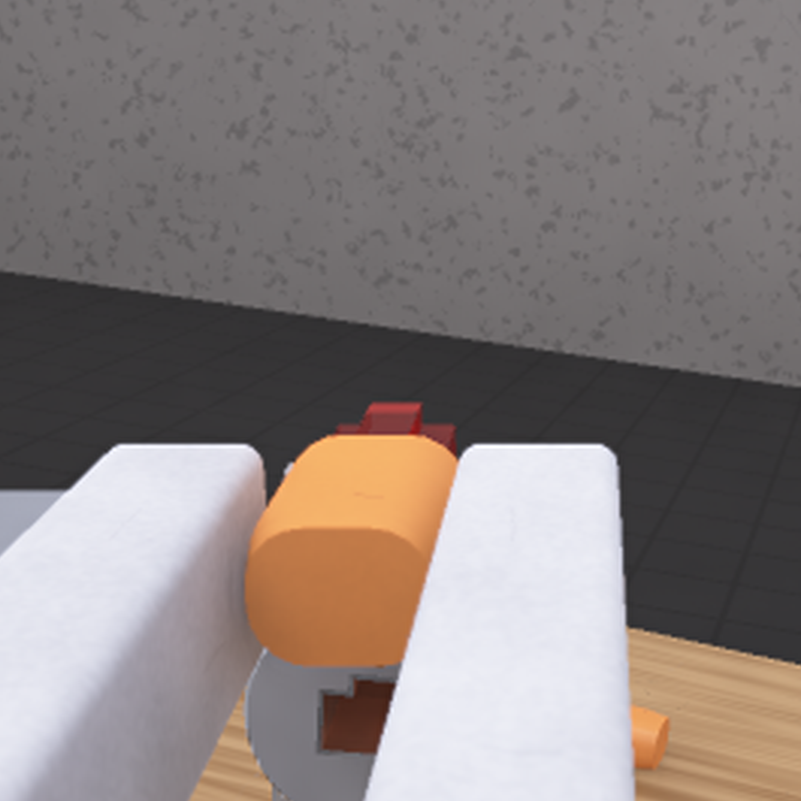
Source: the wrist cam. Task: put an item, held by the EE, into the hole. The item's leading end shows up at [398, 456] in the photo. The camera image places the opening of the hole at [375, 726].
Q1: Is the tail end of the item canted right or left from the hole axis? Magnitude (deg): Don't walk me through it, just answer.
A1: 0 deg

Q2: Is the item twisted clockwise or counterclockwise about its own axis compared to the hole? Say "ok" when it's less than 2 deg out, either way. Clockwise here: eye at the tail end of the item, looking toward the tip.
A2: counterclockwise

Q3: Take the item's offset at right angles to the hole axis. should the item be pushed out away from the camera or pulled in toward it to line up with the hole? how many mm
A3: pushed out away from the camera, 34.6 mm

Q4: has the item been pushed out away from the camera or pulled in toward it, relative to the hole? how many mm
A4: pulled in toward the camera, 34.6 mm

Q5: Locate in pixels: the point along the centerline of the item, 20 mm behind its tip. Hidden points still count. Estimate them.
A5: [373, 518]

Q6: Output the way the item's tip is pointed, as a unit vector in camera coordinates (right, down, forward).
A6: [0.00, -0.35, 0.94]

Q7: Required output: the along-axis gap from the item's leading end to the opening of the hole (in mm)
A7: 9.3

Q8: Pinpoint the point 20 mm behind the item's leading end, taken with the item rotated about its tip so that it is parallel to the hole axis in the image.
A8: [373, 518]

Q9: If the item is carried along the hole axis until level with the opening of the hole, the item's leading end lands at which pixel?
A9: [409, 431]

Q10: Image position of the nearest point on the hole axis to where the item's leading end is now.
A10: [364, 764]
